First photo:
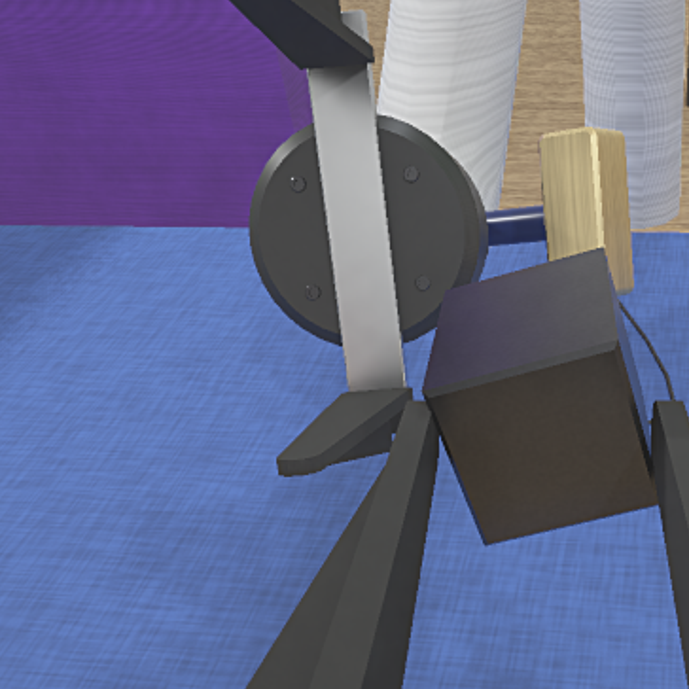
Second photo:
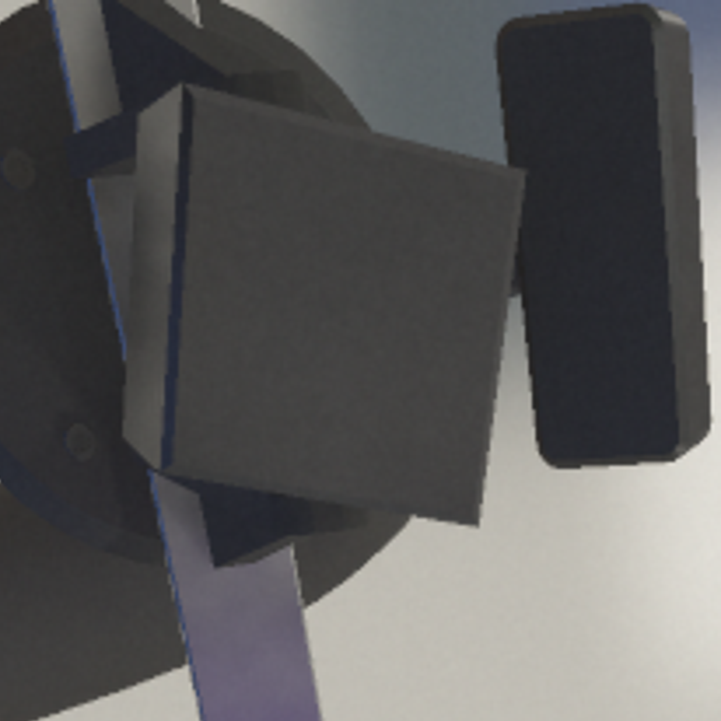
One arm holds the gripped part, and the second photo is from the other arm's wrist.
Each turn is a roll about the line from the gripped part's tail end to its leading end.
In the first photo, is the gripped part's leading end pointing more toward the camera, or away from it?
away
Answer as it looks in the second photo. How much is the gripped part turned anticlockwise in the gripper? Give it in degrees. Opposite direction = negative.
-16
